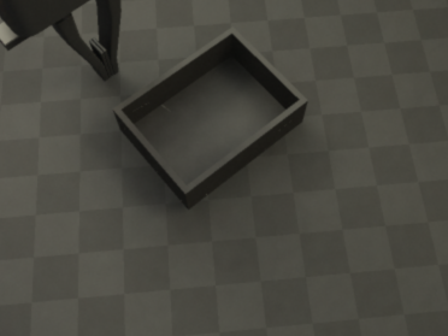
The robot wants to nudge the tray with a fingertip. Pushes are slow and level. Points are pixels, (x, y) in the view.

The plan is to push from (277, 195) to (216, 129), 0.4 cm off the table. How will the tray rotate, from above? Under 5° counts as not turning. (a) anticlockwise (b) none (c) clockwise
b
